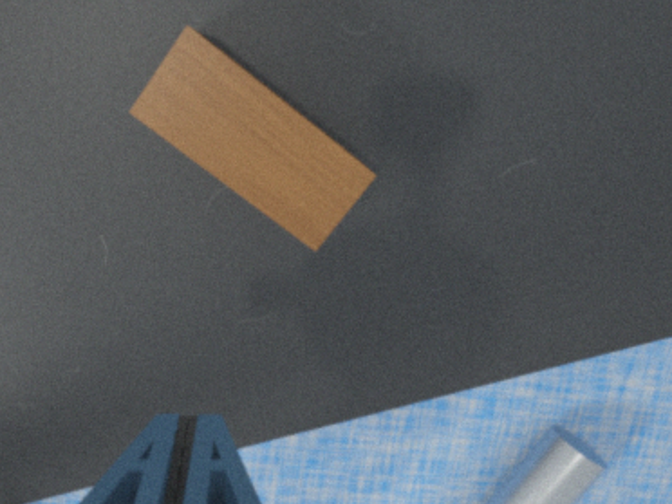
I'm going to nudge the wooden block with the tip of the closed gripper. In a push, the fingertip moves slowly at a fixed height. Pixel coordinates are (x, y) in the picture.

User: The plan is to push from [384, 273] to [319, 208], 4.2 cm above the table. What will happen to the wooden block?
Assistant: It slides along with almost no turn.
